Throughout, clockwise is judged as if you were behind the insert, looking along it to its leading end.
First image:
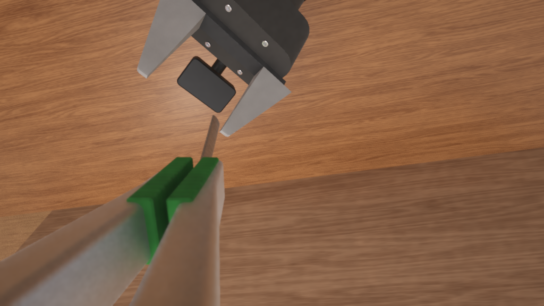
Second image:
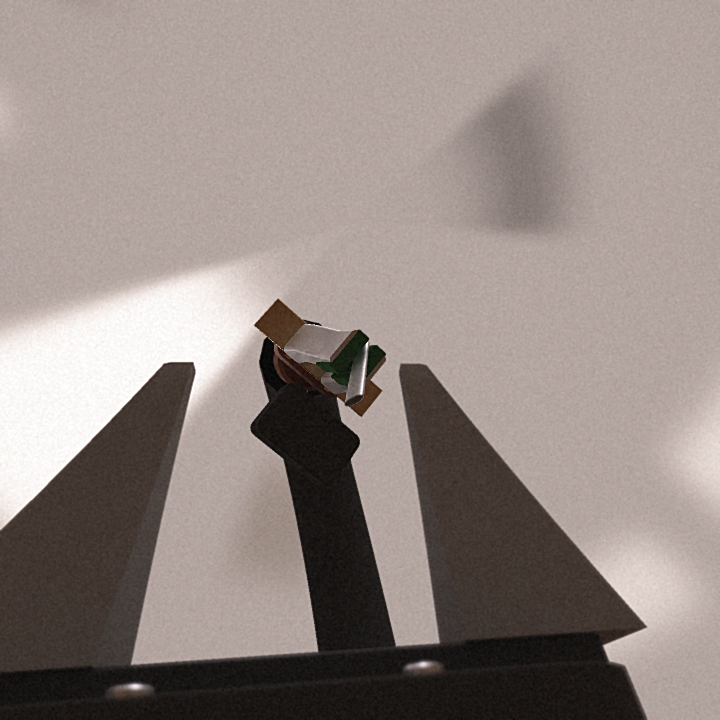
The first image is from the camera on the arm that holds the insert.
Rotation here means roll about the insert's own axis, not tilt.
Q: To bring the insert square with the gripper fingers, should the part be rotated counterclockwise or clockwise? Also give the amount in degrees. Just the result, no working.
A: clockwise, 15°
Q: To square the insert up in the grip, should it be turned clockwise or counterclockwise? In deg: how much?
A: clockwise, 15°
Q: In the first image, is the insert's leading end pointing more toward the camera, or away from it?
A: away
